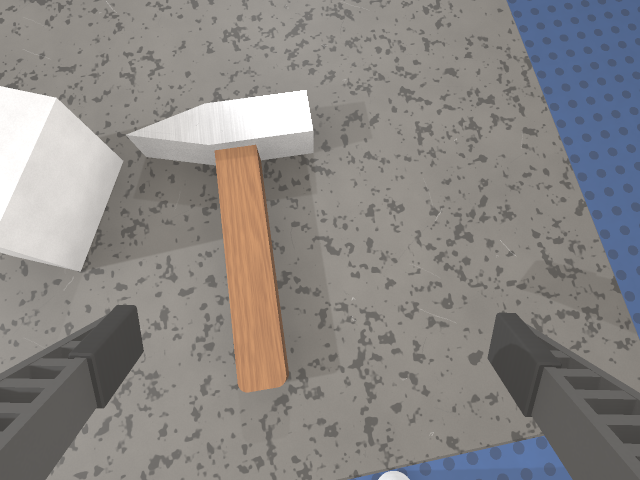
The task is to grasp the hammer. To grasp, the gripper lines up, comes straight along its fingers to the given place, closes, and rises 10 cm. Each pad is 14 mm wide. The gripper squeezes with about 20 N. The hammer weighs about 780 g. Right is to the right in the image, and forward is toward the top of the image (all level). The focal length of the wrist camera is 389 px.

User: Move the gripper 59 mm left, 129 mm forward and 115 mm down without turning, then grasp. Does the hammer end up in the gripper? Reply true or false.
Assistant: false
